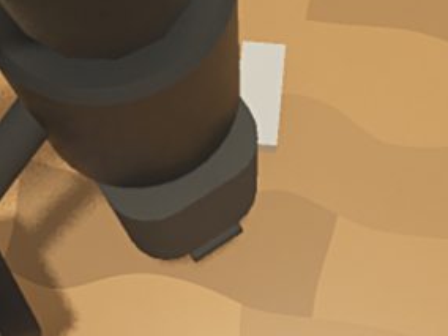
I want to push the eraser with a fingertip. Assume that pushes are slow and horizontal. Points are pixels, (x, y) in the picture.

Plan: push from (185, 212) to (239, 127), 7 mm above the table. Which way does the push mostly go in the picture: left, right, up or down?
up

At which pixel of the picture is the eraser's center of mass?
(259, 96)

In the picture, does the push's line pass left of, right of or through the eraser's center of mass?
Through it

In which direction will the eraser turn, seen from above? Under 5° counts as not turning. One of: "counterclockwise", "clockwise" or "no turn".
no turn
